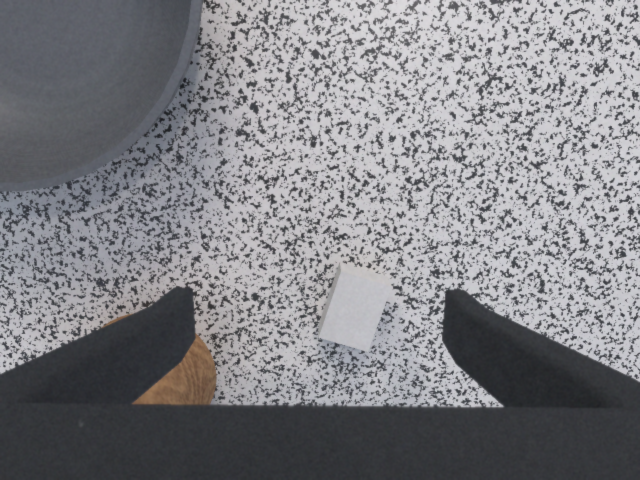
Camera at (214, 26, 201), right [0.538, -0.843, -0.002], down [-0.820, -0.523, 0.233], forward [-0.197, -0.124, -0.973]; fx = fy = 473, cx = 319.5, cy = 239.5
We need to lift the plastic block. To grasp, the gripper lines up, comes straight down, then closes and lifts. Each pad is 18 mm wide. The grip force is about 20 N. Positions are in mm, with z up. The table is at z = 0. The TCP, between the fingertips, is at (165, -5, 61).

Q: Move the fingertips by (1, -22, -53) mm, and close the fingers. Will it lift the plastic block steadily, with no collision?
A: Yes.

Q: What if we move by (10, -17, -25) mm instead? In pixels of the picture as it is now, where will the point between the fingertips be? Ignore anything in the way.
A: (372, 290)

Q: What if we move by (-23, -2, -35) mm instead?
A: (291, 328)

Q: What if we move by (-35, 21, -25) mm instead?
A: (223, 333)

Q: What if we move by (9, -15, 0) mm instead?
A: (373, 317)

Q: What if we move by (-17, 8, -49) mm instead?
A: (281, 293)

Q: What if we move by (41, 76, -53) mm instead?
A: (211, 81)

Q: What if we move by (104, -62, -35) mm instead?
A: (618, 136)
